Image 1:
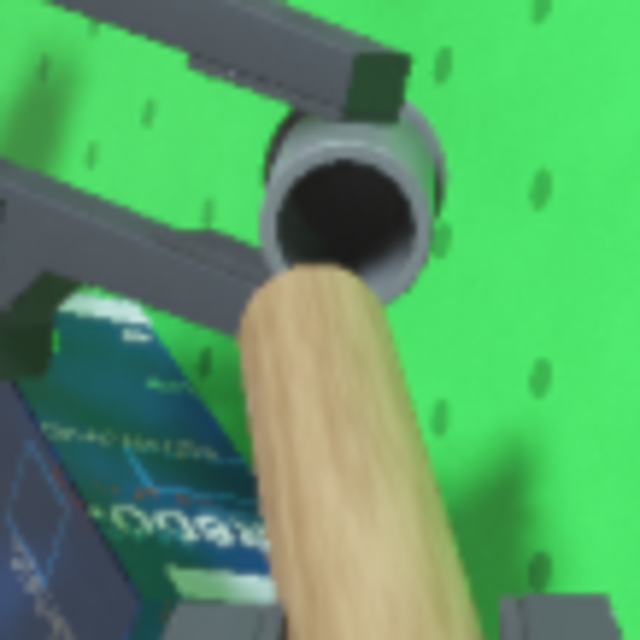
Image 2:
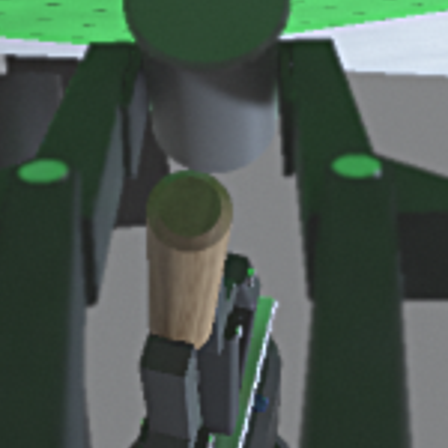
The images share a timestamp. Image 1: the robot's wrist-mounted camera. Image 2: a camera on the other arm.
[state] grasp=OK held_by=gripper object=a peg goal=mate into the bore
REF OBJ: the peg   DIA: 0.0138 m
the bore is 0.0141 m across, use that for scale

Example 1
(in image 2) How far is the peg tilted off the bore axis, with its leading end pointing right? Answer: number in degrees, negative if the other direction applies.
4
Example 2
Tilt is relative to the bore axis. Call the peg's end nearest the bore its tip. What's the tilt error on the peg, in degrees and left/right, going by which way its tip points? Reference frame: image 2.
4° right
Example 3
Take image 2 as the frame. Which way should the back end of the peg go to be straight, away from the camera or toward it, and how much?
Toward the camera, 8 degrees.
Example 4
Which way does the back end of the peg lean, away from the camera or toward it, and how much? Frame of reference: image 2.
Away from the camera, 8 degrees.
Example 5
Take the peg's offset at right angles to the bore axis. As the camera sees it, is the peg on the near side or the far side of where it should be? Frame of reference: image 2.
the near side
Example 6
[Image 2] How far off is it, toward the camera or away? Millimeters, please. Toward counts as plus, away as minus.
+0.8 mm
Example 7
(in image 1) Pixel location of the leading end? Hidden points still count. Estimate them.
(313, 332)
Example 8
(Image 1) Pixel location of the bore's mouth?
(345, 230)
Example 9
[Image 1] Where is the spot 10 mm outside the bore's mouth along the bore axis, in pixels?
(342, 250)
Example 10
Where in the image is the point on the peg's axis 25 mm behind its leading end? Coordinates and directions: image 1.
(335, 432)
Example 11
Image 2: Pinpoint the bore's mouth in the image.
(214, 119)
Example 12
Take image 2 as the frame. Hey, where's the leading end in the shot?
(190, 206)
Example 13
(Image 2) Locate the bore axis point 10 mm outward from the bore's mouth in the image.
(216, 152)
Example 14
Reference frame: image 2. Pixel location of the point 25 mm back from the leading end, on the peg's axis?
(186, 250)
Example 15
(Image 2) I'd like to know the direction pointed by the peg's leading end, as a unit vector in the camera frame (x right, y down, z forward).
[0.07, -0.41, -0.91]
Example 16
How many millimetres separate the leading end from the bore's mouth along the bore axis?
25.8 mm
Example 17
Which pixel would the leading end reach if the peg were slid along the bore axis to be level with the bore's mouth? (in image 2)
(181, 126)
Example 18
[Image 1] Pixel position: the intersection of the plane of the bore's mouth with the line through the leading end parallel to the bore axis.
(325, 272)
